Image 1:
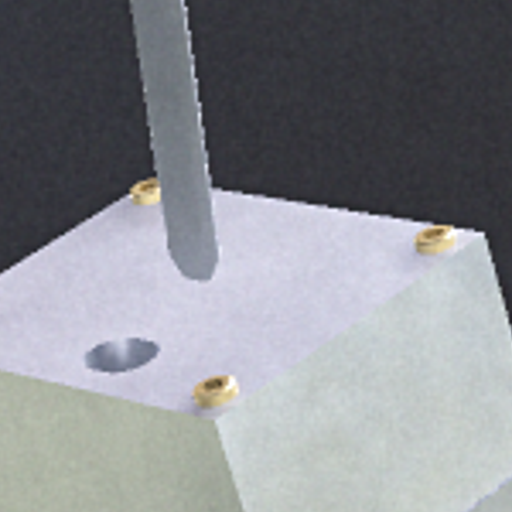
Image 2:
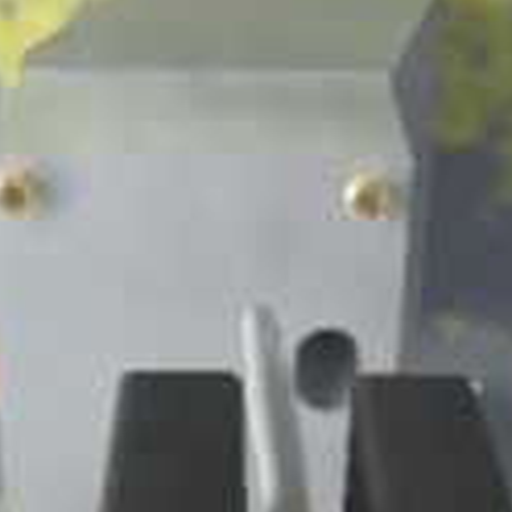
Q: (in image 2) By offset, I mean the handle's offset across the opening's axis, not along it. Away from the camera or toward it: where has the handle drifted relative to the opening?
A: Toward it
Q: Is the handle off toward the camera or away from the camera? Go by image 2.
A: toward the camera
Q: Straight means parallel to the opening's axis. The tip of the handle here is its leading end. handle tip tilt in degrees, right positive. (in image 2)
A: -2
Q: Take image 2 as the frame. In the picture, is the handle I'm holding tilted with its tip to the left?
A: Yes
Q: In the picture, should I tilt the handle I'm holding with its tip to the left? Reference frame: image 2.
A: No
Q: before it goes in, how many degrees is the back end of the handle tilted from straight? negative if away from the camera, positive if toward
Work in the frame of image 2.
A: +14°
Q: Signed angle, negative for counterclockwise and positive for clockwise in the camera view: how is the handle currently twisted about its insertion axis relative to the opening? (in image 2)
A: -20°
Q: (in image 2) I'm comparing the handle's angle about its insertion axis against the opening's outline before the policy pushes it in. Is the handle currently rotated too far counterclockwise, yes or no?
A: Yes.
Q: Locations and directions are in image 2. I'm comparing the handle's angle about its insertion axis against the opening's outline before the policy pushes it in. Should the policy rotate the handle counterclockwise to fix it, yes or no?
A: No.
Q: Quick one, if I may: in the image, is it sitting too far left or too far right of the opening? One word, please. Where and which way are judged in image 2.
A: left
